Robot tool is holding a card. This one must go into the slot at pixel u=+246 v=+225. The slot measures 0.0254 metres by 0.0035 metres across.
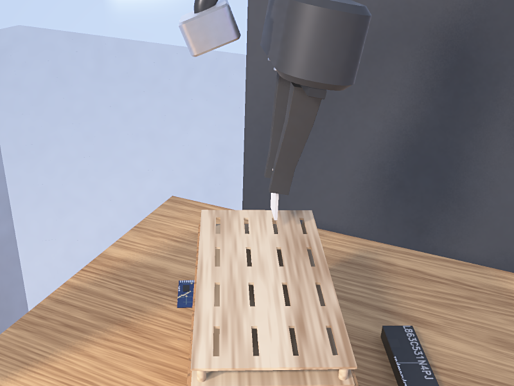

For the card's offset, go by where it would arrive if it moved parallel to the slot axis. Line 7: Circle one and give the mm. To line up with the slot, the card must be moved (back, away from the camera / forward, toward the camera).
Forward, toward the camera, 3 mm
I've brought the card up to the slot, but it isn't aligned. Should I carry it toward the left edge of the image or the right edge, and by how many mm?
The left edge, 20 mm
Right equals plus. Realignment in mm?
-20 mm
